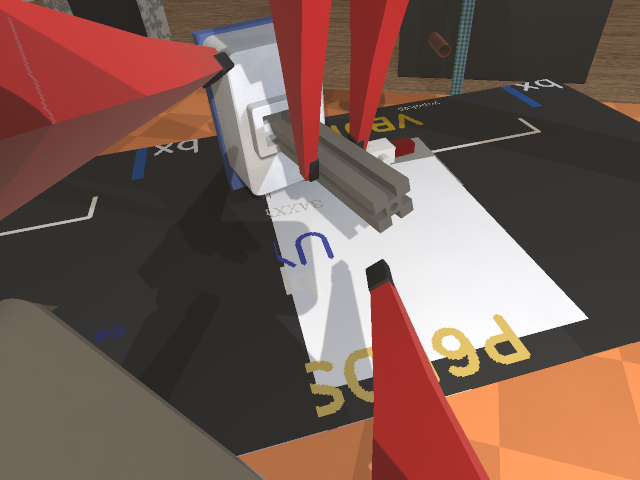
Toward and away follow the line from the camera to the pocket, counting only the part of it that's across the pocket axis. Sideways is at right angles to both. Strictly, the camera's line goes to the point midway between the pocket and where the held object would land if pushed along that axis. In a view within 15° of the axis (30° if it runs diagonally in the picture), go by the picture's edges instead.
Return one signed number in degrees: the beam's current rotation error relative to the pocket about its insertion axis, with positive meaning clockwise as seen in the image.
-14

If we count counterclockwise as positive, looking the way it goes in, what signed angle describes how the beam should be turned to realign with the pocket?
-14°

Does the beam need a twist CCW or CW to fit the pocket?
It needs a 14° twist CW.

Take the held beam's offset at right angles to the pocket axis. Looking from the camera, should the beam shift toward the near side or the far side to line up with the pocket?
Far side

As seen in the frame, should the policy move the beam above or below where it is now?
Below

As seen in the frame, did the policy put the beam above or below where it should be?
Above

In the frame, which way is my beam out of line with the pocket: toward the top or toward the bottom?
top

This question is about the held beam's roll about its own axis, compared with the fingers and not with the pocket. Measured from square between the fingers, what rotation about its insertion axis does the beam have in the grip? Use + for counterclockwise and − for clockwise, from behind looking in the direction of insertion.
9°

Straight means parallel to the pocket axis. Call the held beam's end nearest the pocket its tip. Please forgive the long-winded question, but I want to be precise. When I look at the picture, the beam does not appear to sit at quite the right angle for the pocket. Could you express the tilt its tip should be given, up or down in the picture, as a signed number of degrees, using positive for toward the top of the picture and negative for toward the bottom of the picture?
+2°

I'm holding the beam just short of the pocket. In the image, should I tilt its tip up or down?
Up

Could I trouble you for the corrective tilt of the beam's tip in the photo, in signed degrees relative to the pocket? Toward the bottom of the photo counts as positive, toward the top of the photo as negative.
-2°
